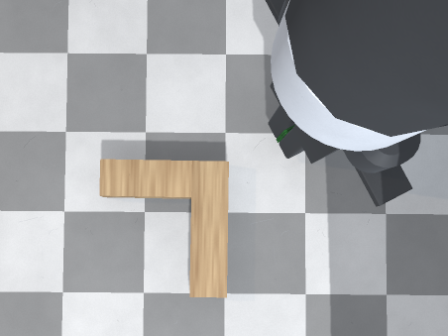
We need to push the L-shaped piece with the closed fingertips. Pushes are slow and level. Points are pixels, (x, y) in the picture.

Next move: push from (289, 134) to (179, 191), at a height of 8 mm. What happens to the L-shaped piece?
It slides, and turns counterclockwise by about 25° (seen from above).
